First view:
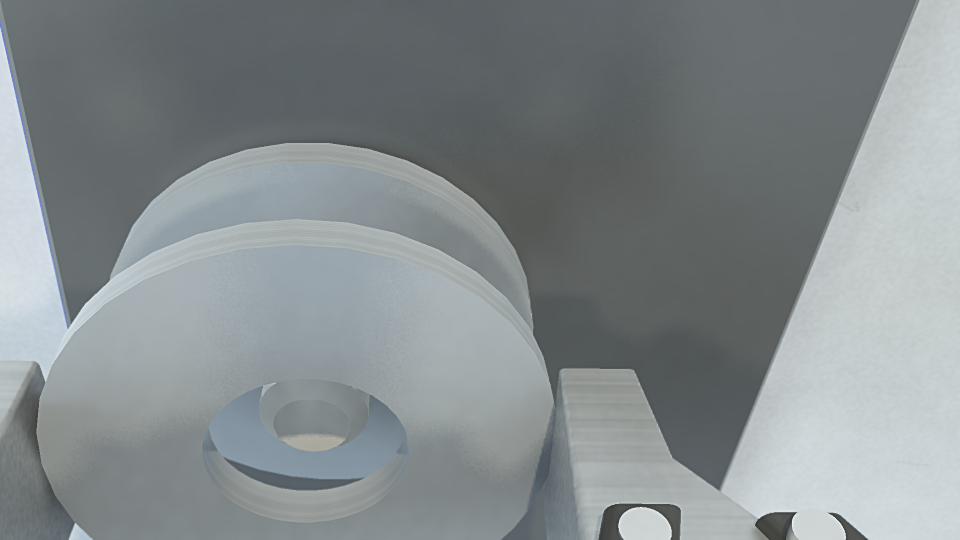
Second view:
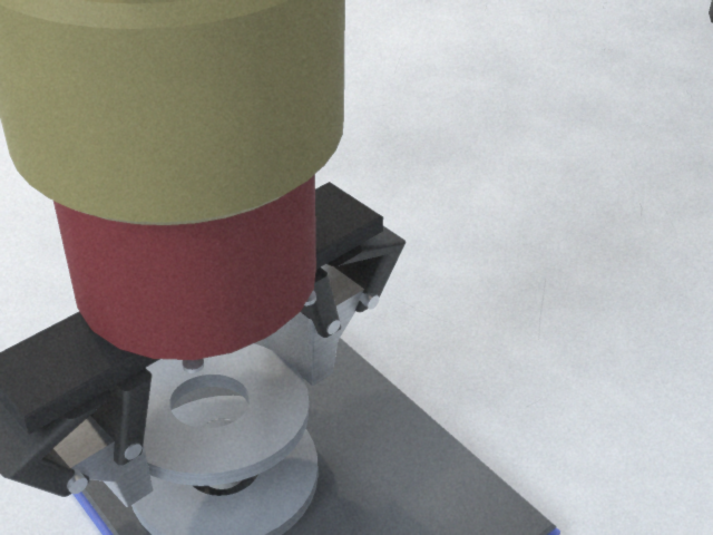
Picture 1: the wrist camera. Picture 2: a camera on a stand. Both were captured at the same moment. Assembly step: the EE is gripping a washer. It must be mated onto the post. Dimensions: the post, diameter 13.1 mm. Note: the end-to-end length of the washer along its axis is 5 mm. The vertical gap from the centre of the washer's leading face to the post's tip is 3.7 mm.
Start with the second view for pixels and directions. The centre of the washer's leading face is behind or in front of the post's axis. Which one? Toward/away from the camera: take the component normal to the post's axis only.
behind
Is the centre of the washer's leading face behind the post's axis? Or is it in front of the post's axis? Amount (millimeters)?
behind, 3.8 mm
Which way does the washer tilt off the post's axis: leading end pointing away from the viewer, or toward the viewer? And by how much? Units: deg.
toward, 4°
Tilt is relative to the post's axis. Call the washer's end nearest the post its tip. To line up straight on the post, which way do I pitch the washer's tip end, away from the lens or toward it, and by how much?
Away from the lens, 4°
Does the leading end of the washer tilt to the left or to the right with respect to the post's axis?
left
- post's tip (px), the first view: (312, 425)
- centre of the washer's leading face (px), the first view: (309, 424)
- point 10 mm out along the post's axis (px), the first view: (302, 493)
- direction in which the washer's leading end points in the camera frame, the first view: [-0.11, -0.58, 0.81]
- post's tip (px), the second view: (219, 431)
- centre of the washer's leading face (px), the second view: (210, 413)
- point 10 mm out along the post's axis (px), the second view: (217, 406)
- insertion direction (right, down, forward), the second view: [-0.02, 0.77, 0.63]
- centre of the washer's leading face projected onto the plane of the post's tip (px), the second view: (211, 421)
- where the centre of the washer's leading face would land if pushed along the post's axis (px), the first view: (312, 400)
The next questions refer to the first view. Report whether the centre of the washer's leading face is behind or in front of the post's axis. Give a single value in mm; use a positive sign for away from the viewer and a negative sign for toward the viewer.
-4.3
